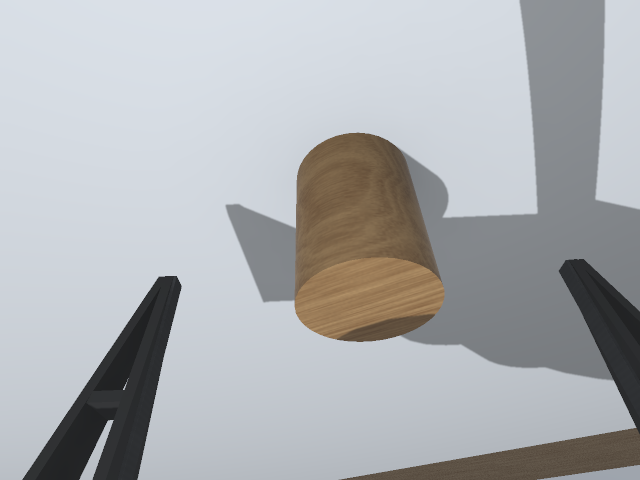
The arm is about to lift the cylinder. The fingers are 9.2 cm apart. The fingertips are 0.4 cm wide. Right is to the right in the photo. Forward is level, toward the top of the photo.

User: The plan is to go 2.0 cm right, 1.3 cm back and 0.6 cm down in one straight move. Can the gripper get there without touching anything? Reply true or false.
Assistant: true
